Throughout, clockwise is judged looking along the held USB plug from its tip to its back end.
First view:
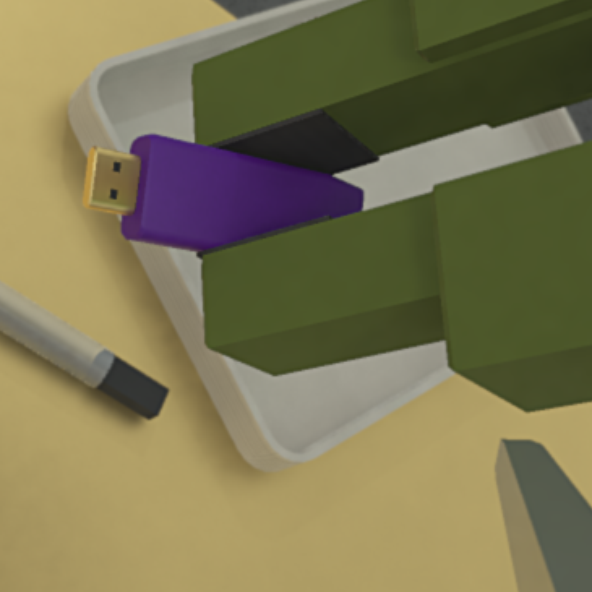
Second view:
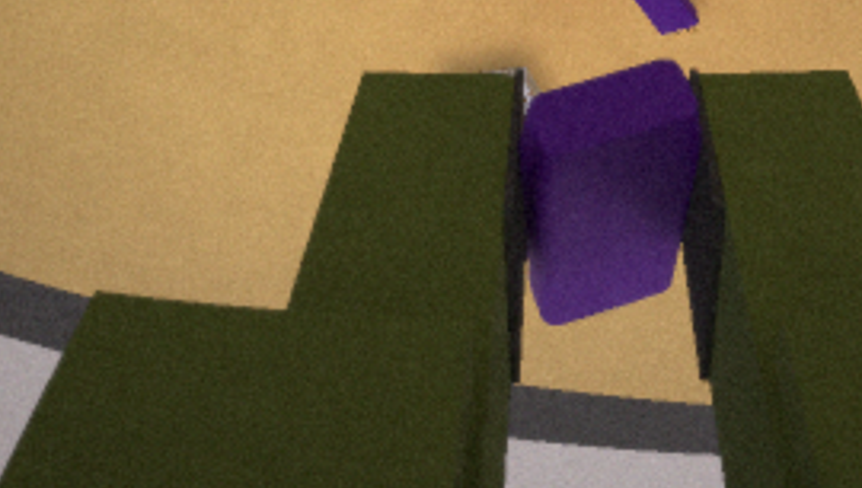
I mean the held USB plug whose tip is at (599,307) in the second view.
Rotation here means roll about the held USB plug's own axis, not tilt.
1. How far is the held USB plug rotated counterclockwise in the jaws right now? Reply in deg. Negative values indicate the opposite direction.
-19
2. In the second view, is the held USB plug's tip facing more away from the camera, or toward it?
Away
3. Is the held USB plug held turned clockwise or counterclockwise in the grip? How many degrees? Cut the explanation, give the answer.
19° clockwise
